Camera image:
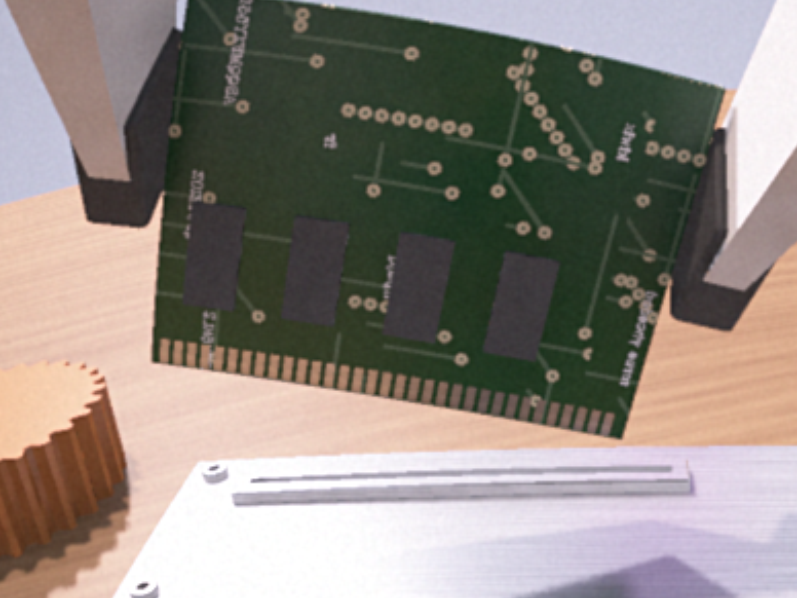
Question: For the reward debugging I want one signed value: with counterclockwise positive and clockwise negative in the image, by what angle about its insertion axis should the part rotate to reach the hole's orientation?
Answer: -6°
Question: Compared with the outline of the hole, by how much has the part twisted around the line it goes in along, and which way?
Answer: Anticlockwise, 6°.
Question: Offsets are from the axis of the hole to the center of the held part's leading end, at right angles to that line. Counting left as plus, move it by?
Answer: -9 mm
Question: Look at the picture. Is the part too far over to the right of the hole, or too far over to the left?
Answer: left
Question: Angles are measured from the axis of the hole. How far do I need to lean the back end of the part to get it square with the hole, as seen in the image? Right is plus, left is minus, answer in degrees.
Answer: -16°
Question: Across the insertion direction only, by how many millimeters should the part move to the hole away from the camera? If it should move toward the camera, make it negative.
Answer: +11 mm
